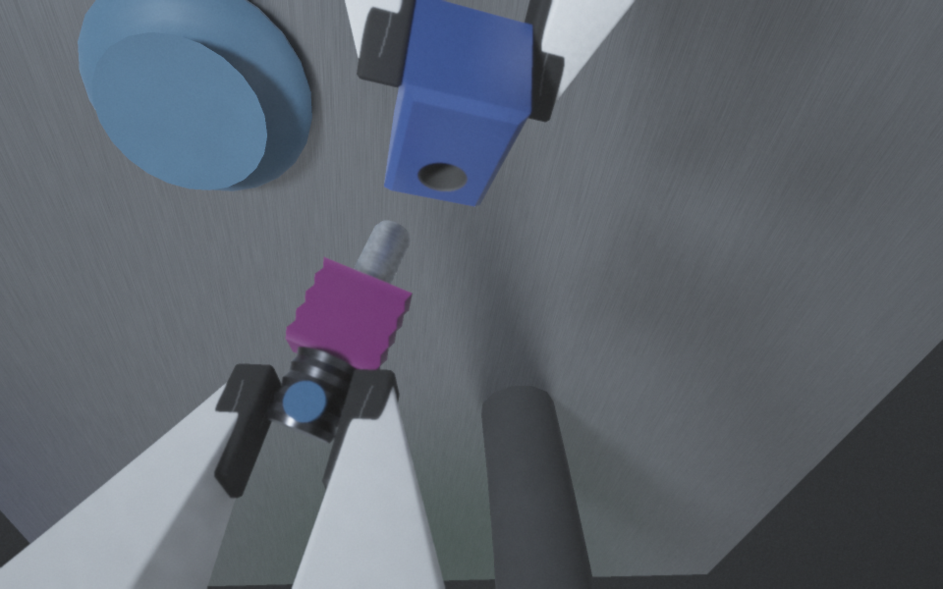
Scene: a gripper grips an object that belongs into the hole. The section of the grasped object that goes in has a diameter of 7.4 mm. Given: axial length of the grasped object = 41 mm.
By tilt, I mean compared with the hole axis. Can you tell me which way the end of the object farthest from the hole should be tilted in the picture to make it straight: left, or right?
Right

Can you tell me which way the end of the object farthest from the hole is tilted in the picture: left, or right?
Left

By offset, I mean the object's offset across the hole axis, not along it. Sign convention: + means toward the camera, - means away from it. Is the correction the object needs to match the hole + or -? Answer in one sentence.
The correction is +.

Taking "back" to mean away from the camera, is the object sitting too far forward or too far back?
too far back
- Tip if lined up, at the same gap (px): (441, 182)
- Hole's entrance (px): (442, 177)
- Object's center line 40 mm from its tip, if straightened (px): (368, 440)
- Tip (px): (395, 229)
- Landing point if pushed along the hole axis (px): (395, 225)
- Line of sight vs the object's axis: 65 deg
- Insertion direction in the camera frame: [0.06, -0.93, 0.37]
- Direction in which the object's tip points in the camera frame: [0.34, -0.86, 0.37]
